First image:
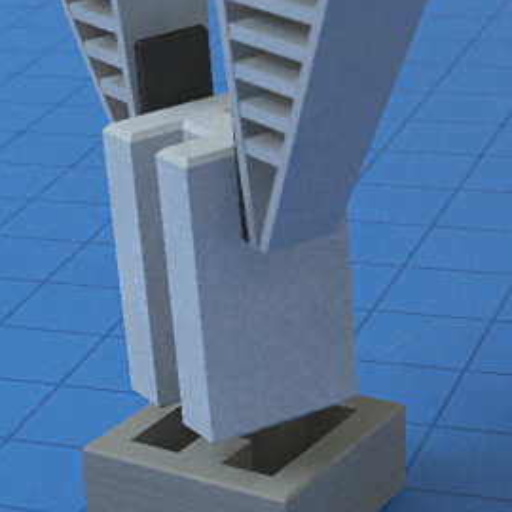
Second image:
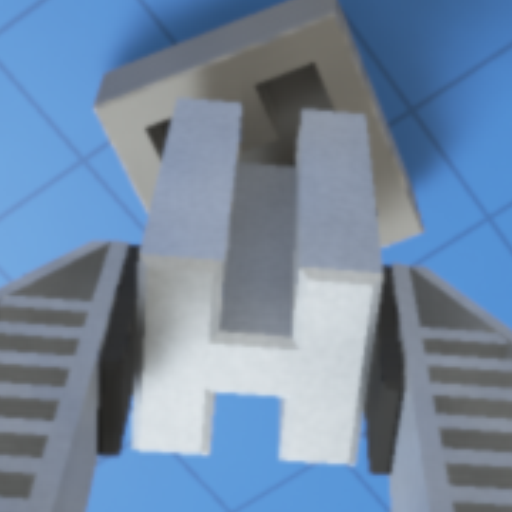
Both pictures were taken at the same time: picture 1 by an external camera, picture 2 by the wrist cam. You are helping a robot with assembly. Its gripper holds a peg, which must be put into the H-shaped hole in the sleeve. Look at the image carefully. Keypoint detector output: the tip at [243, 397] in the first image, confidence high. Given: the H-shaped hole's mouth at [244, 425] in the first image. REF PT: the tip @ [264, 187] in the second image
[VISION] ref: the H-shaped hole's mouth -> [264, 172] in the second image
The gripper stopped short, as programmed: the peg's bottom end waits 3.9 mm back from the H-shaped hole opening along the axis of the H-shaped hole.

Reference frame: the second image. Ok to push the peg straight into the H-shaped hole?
No. Turn the peg 27° anticlockwise, as seen from its back end. Then push it straight in.
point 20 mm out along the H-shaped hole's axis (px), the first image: [238, 277]
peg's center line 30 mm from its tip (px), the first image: [222, 168]
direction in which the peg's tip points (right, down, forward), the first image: [0.14, 0.89, 0.43]
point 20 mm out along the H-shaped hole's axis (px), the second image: [265, 253]
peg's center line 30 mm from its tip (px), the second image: [254, 333]
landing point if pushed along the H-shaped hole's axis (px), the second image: [264, 173]
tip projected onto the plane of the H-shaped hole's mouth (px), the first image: [244, 425]

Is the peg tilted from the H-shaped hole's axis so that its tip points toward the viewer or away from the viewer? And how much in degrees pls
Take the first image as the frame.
toward, 1°

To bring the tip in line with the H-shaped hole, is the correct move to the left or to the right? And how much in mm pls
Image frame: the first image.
0.0 mm
